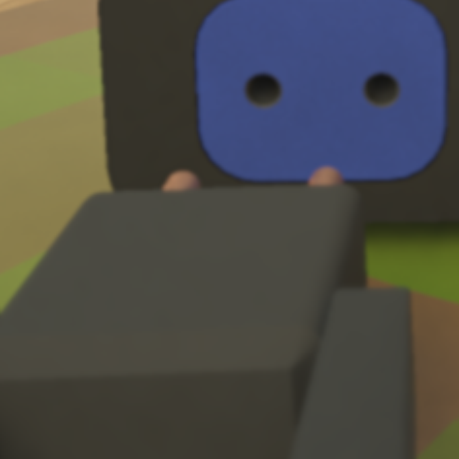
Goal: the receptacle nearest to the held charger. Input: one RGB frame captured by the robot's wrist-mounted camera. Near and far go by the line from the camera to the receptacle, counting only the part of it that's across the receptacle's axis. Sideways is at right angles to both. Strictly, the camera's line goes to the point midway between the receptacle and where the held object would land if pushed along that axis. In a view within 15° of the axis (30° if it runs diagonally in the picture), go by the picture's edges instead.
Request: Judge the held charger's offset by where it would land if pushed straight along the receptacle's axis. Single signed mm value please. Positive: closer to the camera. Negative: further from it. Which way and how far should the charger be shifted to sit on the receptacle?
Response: 1.7
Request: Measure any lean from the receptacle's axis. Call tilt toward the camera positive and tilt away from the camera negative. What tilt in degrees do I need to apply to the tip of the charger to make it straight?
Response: -2°
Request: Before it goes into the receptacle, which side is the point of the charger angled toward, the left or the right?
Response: It's angled toward the right.
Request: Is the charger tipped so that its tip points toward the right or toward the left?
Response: Its tip points toward the right.
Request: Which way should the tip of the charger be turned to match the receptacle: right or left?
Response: Left
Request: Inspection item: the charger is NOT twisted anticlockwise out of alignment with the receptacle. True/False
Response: False
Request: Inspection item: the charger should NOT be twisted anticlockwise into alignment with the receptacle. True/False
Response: True
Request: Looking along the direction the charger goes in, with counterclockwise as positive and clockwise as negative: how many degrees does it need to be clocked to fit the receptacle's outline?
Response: -2°
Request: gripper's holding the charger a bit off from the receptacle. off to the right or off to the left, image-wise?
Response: to the left
